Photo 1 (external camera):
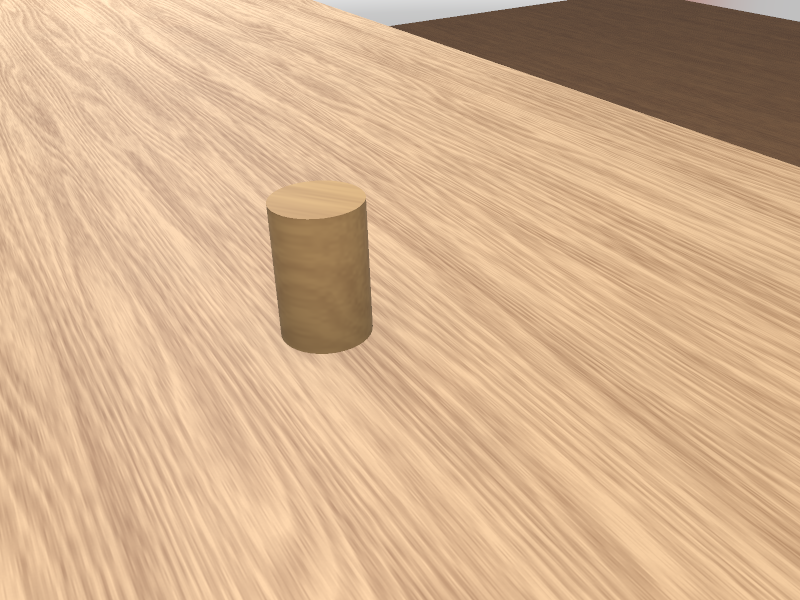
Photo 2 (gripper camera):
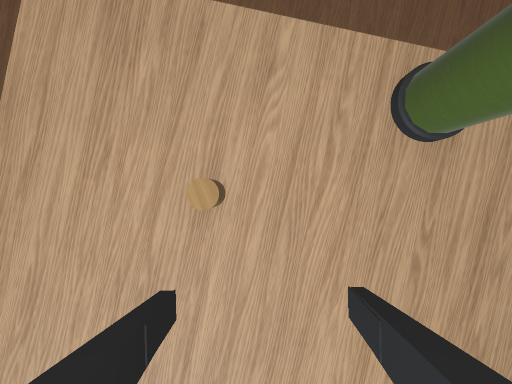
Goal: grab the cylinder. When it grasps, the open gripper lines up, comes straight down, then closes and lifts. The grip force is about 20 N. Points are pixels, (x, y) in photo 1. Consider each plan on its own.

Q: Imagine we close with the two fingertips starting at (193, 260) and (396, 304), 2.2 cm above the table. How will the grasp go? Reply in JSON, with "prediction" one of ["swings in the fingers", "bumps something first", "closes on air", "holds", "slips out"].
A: {"prediction": "holds"}

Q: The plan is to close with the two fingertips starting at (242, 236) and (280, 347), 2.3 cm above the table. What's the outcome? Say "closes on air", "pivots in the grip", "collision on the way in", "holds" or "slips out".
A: slips out

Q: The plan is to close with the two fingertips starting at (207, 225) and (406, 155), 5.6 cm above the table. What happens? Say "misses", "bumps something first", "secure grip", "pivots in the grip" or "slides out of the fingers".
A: misses
